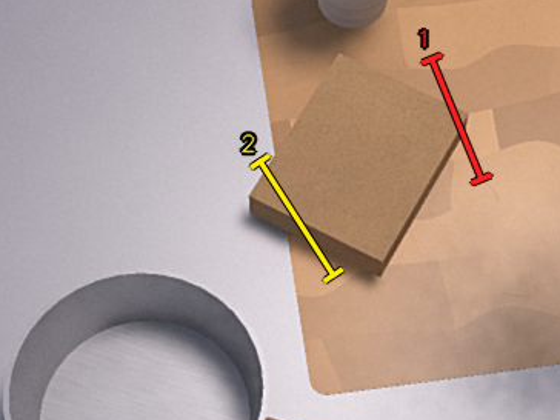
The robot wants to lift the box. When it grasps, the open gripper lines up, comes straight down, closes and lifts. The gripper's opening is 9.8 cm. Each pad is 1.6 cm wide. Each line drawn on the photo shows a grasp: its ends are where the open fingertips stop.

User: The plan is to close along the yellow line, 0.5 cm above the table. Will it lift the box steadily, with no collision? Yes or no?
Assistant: No
